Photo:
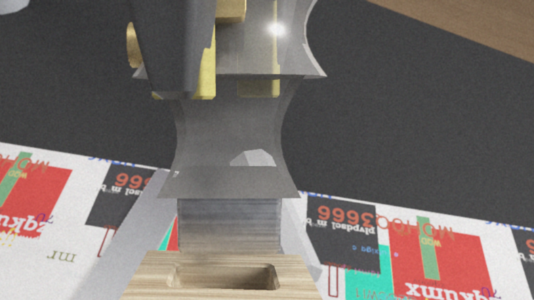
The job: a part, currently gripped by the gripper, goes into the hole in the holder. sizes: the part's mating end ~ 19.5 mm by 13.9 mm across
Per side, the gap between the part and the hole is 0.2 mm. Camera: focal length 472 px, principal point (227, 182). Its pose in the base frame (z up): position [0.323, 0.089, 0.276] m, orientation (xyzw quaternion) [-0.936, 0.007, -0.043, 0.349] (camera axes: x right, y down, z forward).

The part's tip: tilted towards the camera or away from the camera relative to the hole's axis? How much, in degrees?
away, 2°
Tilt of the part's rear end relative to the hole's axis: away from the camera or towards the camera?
towards
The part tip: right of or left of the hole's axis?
right
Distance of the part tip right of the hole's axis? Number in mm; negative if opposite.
1.0
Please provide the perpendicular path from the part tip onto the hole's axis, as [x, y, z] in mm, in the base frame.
[-1.2, -1.4, 1.2]
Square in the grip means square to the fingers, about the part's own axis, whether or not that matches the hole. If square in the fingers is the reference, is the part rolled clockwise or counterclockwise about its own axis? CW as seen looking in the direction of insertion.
counterclockwise
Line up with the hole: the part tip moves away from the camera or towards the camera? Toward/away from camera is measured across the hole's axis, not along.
towards
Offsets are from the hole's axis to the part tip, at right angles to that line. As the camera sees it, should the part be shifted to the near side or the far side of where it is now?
the near side
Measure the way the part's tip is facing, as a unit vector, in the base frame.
[0.04, -0.62, -0.78]
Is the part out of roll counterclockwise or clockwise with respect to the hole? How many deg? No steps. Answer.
clockwise, 1°
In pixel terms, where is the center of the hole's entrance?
(223, 274)
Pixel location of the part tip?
(229, 243)
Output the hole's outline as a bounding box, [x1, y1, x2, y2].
[169, 261, 277, 289]
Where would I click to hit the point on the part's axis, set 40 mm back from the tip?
(229, 36)
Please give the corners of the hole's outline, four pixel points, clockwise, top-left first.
(177, 261), (270, 264), (277, 289), (169, 285)
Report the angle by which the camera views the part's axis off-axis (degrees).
72°
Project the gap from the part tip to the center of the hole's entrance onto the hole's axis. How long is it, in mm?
5.8 mm
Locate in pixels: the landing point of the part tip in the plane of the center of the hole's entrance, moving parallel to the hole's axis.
(228, 271)
